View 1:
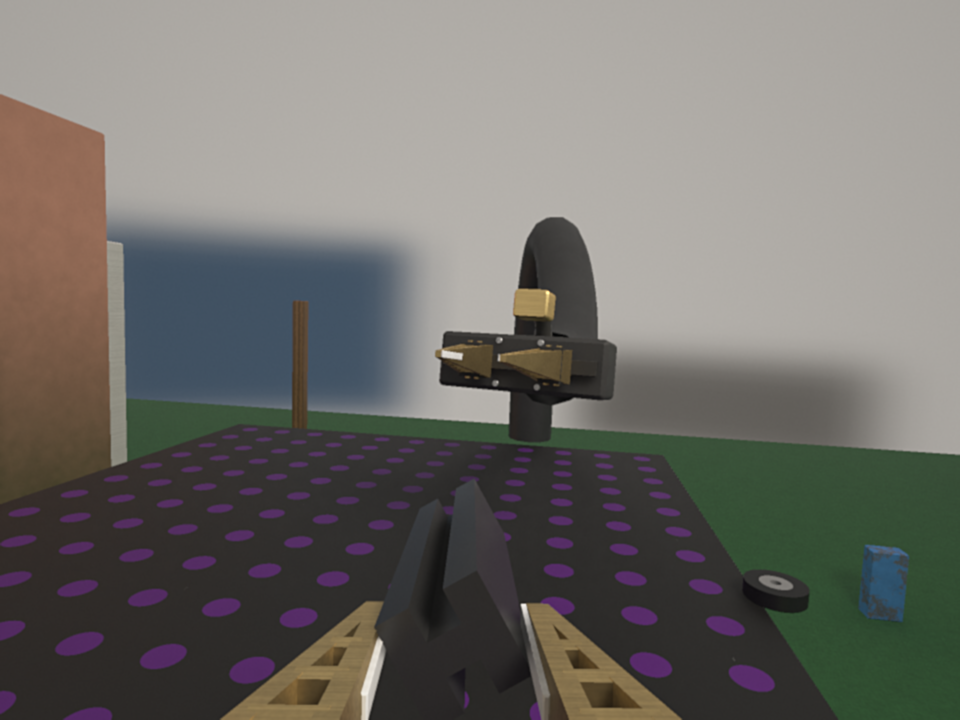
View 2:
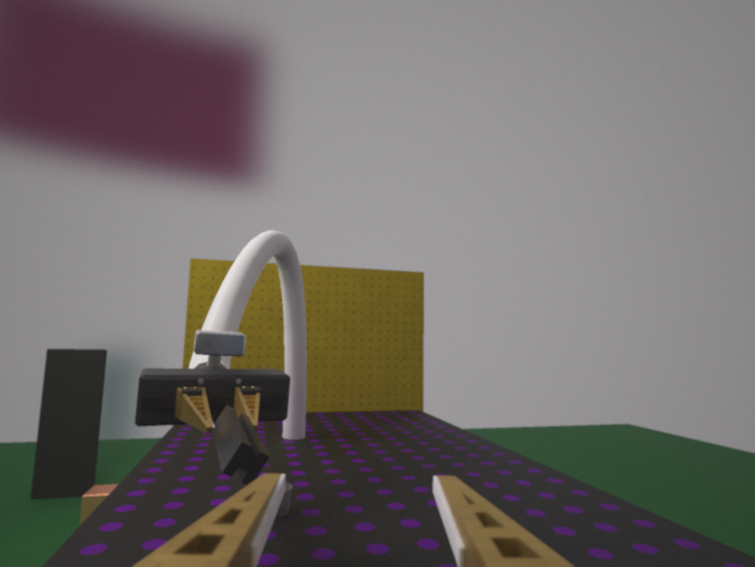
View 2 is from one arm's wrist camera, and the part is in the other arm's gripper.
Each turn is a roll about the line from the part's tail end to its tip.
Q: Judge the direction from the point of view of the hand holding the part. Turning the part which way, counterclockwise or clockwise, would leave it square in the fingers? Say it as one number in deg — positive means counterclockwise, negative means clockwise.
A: -29.8

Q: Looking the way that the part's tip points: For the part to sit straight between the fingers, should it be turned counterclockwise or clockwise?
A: clockwise

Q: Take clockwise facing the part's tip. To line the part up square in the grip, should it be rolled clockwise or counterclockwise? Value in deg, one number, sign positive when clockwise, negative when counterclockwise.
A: -29.8

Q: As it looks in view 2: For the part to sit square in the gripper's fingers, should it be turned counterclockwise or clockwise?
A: counterclockwise
